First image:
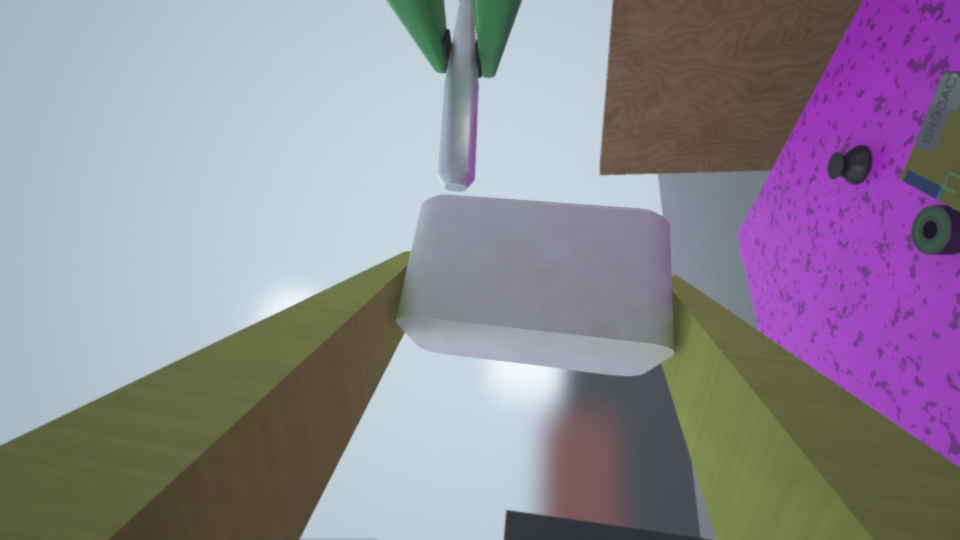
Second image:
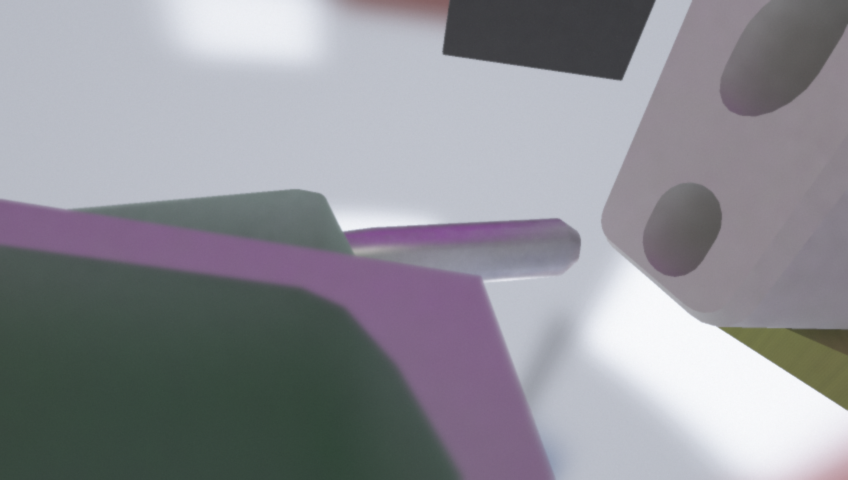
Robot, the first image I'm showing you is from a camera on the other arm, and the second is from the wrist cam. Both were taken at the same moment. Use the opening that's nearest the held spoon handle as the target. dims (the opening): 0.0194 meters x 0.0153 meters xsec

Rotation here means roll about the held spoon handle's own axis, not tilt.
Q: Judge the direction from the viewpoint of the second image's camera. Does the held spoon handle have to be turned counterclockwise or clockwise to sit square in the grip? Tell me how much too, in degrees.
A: Clockwise, 14°
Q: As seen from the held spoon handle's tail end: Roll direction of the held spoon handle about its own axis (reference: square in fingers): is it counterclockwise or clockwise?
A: Counterclockwise
